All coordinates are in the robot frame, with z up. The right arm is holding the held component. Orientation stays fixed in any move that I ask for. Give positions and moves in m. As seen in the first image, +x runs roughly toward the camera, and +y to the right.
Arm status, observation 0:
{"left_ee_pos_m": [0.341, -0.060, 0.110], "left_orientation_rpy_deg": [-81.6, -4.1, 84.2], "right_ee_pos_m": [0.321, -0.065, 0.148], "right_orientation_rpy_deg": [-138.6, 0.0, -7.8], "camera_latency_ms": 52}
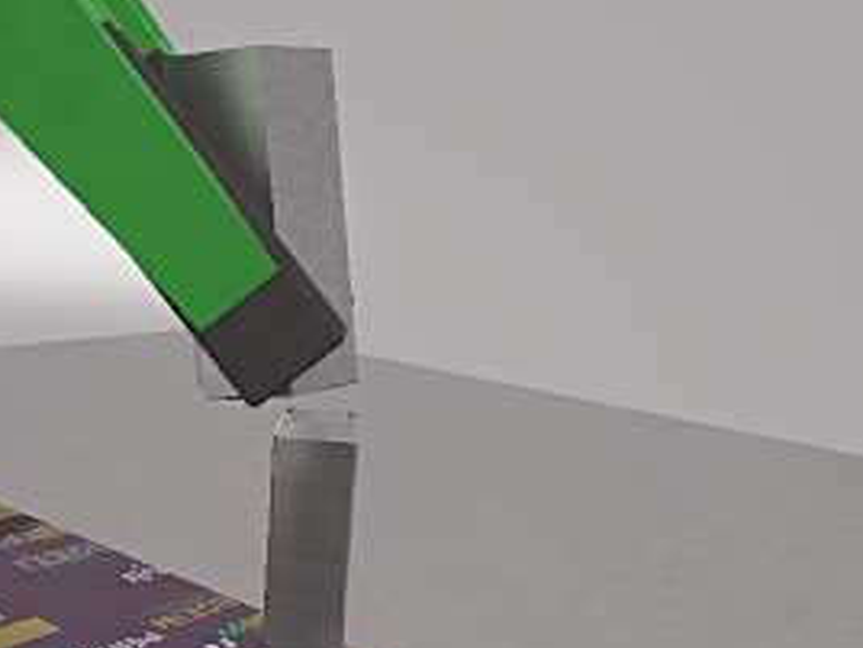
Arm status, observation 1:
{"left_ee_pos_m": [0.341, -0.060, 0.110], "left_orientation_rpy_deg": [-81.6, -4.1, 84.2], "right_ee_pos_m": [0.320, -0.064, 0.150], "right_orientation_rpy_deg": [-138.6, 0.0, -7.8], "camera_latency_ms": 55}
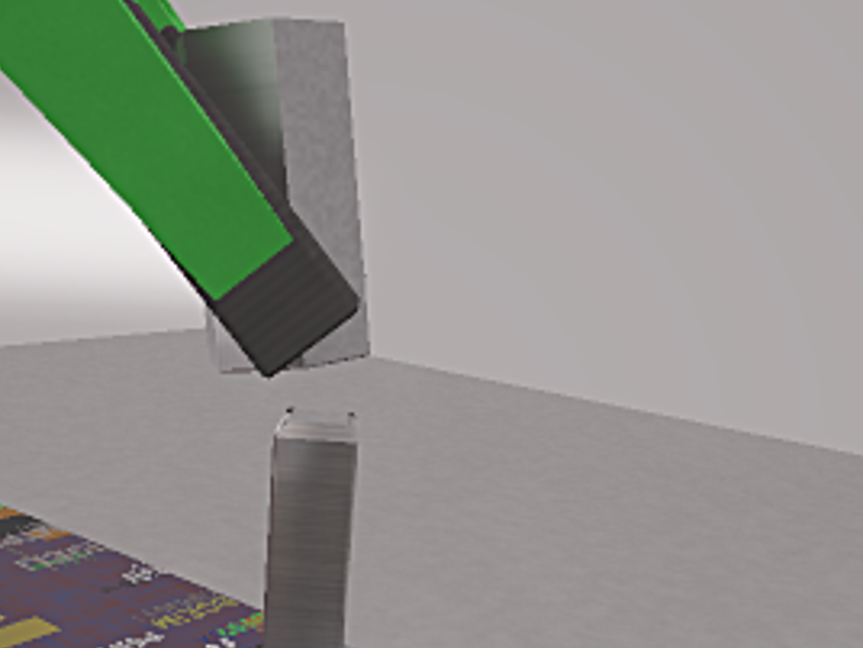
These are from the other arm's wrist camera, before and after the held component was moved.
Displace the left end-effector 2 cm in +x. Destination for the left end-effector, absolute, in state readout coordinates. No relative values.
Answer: [0.361, -0.060, 0.110]
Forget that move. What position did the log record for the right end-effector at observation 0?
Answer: [0.321, -0.065, 0.148]
